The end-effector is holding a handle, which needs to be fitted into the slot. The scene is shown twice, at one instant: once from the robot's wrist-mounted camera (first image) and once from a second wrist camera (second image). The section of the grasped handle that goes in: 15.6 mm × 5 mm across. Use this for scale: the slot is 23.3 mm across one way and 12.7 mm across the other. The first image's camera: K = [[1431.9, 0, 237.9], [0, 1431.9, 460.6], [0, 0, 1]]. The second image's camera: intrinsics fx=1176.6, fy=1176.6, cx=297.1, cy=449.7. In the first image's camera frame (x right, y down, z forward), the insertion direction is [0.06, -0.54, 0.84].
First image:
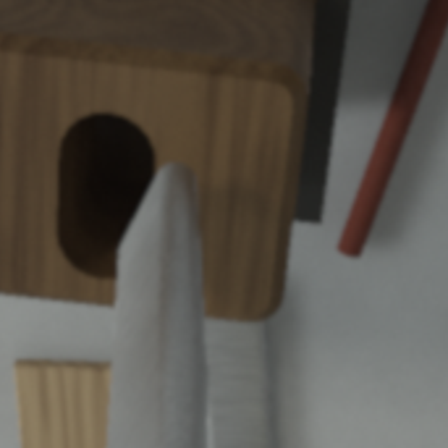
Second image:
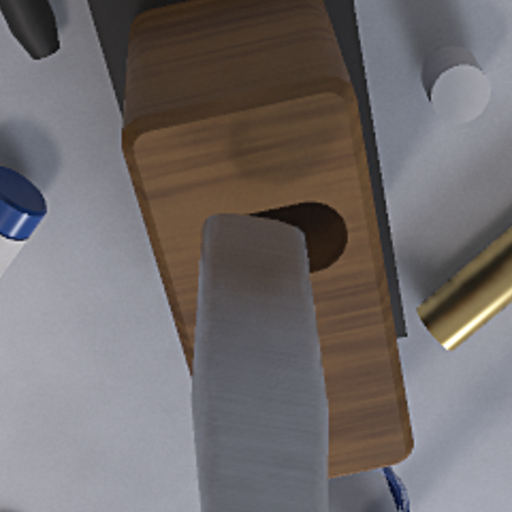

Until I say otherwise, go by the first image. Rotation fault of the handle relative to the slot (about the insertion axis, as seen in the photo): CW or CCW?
CW
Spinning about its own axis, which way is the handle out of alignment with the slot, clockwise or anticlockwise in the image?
It's out clockwise.
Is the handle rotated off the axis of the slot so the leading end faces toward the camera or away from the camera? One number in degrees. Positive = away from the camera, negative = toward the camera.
+3
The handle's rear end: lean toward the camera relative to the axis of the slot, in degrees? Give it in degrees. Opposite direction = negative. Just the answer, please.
+3
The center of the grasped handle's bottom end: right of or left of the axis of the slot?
Right
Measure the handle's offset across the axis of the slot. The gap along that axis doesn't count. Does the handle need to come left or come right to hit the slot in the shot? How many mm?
Left, 6.6 mm
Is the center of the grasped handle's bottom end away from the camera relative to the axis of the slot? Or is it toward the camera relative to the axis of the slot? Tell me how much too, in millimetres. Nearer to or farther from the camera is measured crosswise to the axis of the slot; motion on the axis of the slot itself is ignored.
Toward, 4.3 mm
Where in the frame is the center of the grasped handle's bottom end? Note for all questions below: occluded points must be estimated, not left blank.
(157, 206)
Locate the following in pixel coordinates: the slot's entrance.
(105, 198)
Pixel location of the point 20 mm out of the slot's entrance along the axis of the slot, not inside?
(81, 262)
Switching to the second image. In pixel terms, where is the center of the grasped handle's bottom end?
(253, 225)
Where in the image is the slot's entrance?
(276, 245)
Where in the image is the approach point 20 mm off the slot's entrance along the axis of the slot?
(286, 308)
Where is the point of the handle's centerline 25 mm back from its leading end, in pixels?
(256, 293)
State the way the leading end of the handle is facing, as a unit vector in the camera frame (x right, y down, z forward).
[-0.05, -0.53, 0.85]
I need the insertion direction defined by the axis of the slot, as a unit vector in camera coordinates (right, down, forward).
[-0.09, -0.61, 0.79]
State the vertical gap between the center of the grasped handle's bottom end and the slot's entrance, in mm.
6.5 mm
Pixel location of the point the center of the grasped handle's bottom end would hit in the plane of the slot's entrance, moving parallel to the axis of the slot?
(251, 207)
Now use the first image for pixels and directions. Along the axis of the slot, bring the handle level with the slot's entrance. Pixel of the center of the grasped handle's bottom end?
(163, 186)
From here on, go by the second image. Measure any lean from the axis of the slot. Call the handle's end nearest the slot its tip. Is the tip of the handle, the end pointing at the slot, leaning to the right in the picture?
Yes
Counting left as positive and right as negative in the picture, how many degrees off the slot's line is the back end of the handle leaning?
2°
